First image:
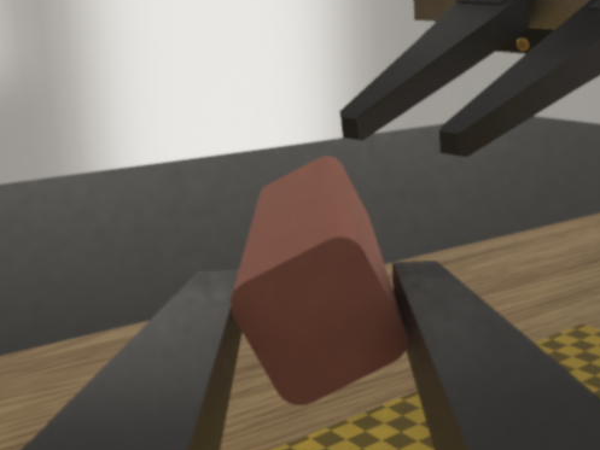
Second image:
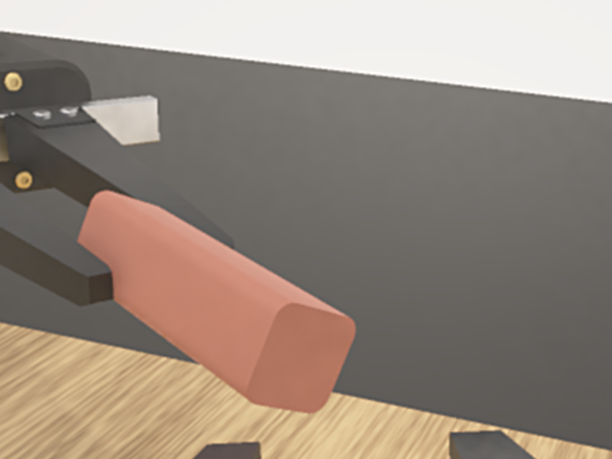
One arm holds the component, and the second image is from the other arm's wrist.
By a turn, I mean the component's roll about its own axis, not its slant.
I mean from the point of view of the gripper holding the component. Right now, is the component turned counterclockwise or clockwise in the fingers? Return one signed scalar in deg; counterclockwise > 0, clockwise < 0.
25.1
